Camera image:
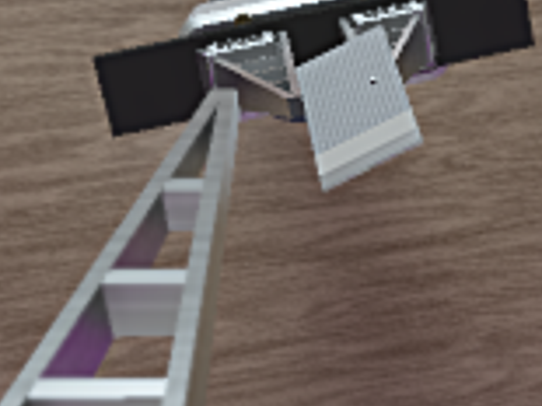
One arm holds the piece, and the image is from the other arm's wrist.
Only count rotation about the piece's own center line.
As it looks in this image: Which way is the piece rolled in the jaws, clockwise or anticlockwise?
anticlockwise
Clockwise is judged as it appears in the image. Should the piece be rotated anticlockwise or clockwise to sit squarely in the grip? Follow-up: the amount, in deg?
clockwise, 17.5°
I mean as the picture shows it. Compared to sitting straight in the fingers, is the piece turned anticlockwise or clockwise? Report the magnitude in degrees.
anticlockwise, 17.5°
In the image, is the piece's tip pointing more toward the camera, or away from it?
toward
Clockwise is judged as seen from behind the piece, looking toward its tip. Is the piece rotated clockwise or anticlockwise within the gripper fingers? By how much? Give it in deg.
clockwise, 17.5°
